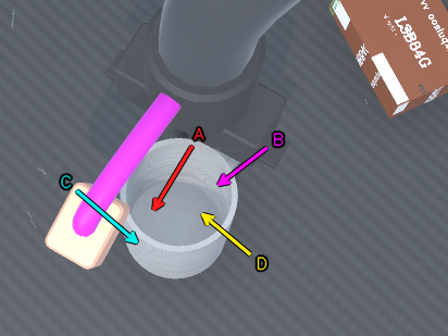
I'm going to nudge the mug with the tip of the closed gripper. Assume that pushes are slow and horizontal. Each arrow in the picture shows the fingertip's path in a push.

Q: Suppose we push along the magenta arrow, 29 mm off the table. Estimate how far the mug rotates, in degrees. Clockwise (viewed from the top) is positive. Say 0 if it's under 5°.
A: 0
